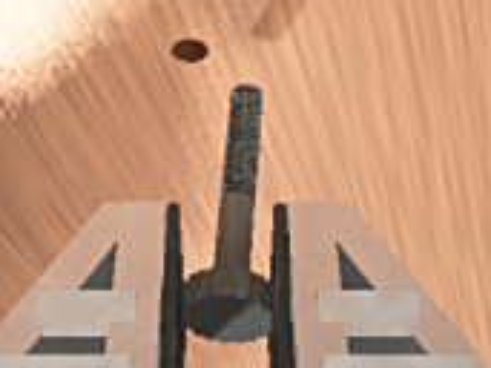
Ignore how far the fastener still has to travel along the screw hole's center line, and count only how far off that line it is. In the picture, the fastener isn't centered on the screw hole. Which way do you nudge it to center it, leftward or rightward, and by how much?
Leftward, 5 mm
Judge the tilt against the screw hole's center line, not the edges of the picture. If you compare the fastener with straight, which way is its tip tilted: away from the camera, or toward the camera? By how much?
Away from the camera, 3 degrees
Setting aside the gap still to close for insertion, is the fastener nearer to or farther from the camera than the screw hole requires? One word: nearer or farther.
farther
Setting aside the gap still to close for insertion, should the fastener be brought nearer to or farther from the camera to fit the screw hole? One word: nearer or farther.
nearer
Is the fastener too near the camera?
No
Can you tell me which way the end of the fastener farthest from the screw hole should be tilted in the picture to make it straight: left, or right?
Right
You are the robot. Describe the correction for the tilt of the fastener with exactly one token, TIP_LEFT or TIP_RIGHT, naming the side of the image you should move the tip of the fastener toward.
TIP_LEFT
